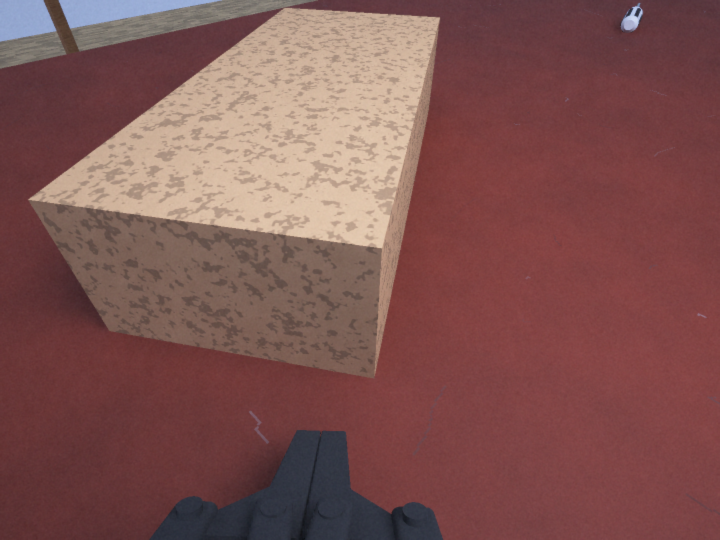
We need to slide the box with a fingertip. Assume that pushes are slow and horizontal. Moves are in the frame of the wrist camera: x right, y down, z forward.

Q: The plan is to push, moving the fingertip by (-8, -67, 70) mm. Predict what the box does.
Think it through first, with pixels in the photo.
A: The push goes from (320, 450) to (318, 222).
In the photo, it goes mostly up.
The center of mass is at (315, 135). Projected to the push's height, it's at (317, 162).
The push's line passes through the center of mass.
Pushing up, through the center of mass, slides it with almost no turn.
Answer: It slides along with almost no turn.
